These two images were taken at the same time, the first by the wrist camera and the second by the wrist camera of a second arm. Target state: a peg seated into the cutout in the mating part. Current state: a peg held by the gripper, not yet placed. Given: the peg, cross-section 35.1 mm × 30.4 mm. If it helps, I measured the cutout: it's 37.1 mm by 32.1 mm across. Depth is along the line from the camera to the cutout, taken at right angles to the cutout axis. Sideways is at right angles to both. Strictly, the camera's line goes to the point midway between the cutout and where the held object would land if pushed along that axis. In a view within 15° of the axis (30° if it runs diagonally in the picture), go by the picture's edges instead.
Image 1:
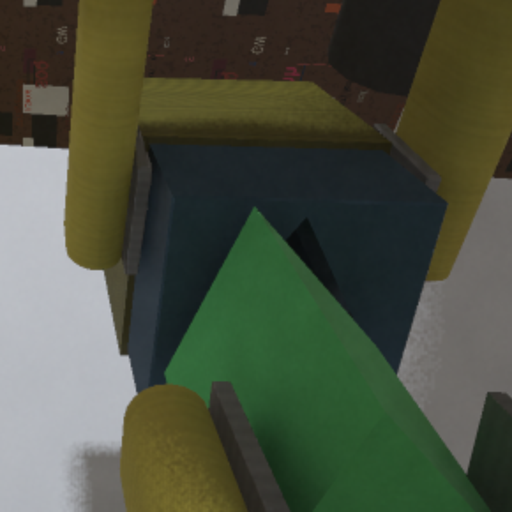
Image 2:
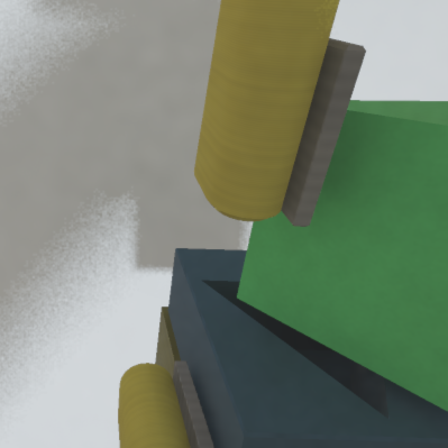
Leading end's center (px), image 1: (264, 312)
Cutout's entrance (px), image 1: (284, 325)
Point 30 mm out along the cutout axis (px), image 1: (378, 493)
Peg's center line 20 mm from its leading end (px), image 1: (315, 413)
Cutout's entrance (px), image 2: (311, 316)
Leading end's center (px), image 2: (355, 323)
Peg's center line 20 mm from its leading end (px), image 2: (390, 224)
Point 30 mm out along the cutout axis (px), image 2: (352, 169)
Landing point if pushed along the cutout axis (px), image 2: (352, 334)
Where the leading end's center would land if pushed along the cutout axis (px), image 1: (258, 302)

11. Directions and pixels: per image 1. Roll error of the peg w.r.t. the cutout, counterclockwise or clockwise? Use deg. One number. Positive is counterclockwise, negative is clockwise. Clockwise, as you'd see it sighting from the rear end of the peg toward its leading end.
13

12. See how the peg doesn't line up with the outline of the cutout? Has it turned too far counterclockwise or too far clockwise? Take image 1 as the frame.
counterclockwise

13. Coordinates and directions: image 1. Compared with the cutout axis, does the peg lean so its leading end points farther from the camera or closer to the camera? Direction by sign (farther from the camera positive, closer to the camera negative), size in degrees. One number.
1

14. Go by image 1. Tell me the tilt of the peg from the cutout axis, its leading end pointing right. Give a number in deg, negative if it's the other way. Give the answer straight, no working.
1

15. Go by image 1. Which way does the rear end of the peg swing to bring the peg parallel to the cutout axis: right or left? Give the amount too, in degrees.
1 deg right

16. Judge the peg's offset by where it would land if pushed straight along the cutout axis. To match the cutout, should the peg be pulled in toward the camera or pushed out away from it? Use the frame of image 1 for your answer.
Pushed out

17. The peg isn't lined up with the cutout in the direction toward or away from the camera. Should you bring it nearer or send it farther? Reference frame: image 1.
Farther
